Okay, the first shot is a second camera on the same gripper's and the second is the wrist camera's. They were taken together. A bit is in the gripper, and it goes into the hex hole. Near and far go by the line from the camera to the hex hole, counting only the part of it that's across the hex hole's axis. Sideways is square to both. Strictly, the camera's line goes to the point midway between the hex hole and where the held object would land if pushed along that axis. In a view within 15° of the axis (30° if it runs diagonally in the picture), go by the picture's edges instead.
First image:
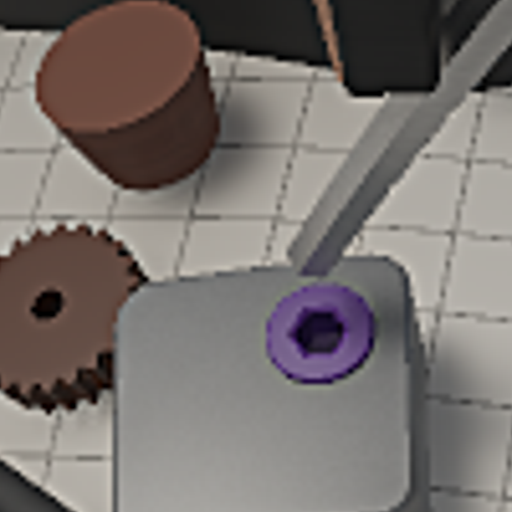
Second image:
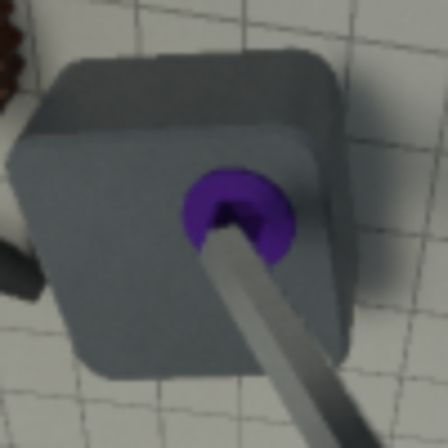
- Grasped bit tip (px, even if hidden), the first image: (311, 257)
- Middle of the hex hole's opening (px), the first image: (319, 330)
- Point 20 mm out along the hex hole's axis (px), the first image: (293, 270)
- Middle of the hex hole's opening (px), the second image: (238, 225)
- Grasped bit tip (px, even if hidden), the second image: (225, 249)
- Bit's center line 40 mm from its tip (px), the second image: (344, 440)
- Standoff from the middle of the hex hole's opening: 14 mm
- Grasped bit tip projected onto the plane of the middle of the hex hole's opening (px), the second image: (241, 193)
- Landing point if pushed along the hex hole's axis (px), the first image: (327, 300)

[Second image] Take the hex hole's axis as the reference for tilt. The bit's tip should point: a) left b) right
b

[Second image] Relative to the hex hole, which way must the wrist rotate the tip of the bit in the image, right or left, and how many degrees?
Right, 24 degrees

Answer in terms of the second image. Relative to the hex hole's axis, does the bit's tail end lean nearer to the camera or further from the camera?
Nearer

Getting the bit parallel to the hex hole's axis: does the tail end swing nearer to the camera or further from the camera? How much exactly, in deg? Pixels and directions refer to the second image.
Further, 10°

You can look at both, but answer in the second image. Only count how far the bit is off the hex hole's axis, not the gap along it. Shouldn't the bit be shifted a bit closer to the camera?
No

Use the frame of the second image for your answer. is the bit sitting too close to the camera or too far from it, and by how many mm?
too close to the camera, 5 mm

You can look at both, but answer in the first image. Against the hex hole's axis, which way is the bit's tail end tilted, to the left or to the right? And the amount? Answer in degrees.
Right, 24°
